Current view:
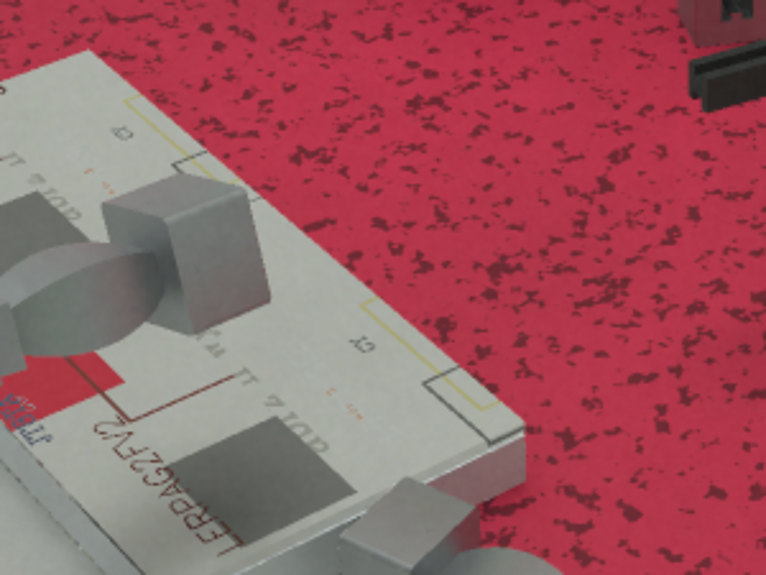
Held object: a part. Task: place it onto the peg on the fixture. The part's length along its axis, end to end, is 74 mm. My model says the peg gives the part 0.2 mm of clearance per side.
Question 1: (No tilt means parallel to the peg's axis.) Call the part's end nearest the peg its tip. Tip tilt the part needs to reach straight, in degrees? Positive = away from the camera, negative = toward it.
-15°
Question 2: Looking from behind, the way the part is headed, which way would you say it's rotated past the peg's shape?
Counterclockwise.
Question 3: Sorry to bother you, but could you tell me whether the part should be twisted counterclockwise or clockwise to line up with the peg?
Clockwise
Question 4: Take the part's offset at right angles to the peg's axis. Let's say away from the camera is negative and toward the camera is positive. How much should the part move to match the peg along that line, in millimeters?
-3 mm
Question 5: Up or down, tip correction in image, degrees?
Down 5°
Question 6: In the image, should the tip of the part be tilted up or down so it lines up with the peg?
down
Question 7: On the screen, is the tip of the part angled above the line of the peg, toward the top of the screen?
Yes
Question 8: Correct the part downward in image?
No
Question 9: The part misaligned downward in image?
Yes
